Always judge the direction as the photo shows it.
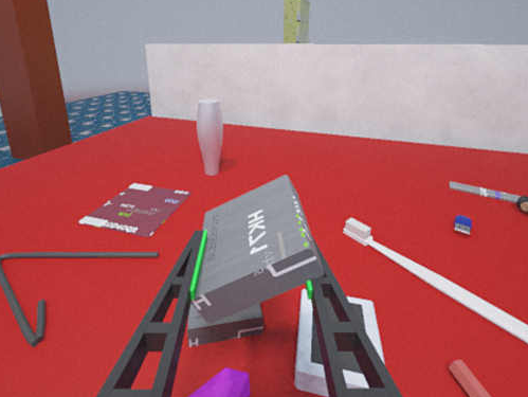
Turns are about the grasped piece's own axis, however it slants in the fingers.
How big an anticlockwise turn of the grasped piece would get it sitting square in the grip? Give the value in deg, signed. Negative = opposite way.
-27
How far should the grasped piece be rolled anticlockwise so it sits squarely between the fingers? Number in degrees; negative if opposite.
-27
